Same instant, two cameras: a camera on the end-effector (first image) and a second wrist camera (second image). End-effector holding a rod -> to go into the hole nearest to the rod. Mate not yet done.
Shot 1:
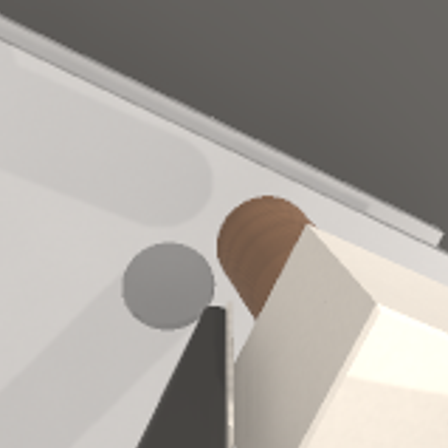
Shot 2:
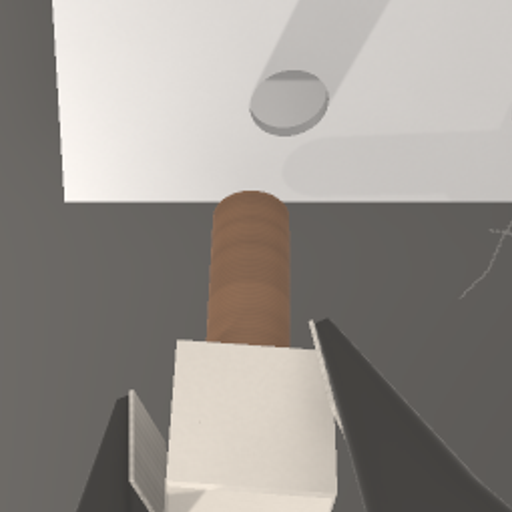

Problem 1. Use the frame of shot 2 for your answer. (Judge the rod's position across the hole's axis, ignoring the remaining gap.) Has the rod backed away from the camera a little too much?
Yes
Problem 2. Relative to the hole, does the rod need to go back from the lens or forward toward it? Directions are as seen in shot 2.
Forward toward the lens, 12.6 mm.
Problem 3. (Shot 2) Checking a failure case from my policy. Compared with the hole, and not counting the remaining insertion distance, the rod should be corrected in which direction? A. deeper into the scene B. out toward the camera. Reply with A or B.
B
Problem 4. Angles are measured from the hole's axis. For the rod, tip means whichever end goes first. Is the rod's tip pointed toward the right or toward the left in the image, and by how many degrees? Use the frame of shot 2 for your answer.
Toward the right, 6°
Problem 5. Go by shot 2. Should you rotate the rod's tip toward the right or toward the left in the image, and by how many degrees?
Toward the left, 6°
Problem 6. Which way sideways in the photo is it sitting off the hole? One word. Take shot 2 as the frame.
left
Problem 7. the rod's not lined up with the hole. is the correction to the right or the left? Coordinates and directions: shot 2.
to the right
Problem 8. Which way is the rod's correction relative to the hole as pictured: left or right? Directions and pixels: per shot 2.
Right
